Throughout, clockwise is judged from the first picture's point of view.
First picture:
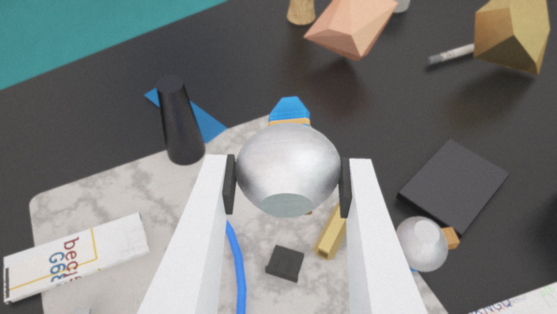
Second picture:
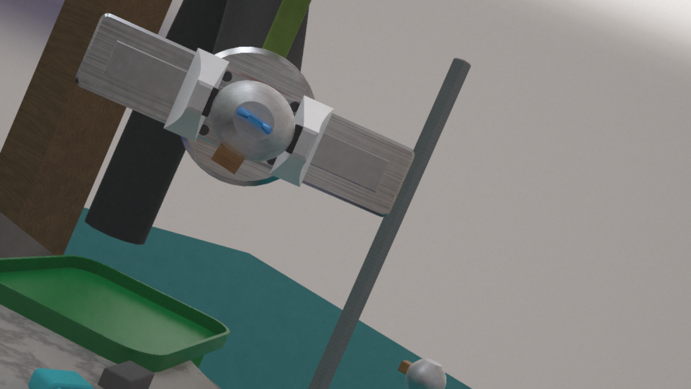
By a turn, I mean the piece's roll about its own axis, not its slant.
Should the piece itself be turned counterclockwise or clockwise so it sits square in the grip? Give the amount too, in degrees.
10° clockwise
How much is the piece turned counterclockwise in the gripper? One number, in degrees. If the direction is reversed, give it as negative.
10
